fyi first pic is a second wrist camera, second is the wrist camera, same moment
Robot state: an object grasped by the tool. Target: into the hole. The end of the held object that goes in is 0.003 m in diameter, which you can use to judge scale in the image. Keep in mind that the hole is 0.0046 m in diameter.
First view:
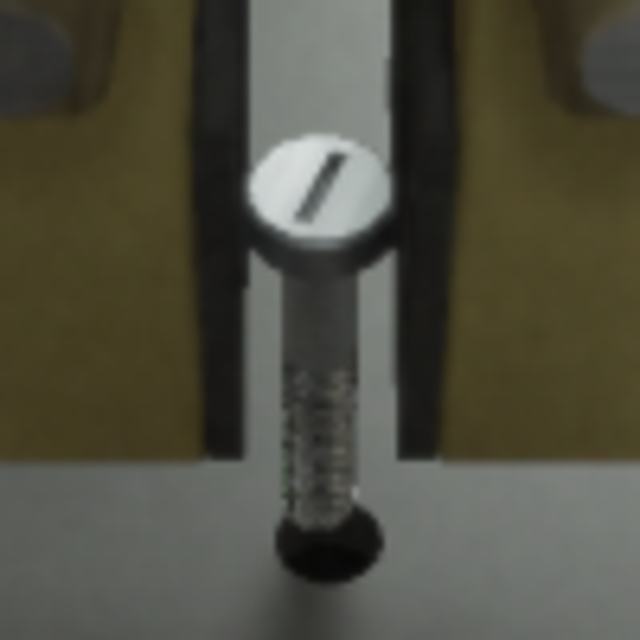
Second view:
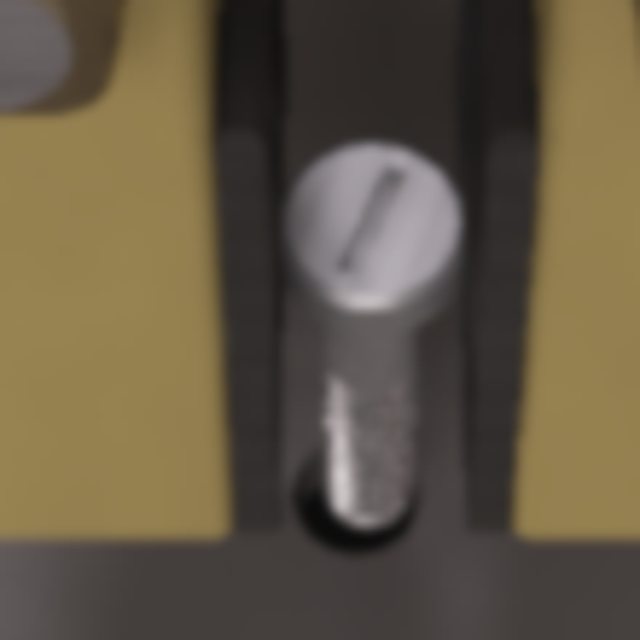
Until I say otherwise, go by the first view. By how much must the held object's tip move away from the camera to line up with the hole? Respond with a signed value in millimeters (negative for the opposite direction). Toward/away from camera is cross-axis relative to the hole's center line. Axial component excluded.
-0.6
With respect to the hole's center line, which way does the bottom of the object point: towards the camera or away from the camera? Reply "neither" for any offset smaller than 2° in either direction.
neither
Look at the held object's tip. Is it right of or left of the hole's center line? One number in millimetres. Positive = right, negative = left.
-0.4
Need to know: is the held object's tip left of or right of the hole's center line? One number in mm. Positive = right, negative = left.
-0.4
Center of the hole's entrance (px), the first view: (328, 540)
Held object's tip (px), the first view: (318, 503)
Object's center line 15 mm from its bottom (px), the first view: (320, 258)
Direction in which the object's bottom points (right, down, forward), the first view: [0.00, 0.66, 0.75]
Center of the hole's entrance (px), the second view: (356, 495)
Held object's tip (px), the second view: (369, 488)
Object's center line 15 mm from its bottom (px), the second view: (371, 282)
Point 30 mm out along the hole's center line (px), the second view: (358, 33)
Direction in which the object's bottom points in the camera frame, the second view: [0.00, 0.46, 0.89]
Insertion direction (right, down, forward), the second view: [0.00, 0.46, 0.89]
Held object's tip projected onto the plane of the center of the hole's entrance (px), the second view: (368, 510)
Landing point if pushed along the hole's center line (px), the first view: (318, 529)
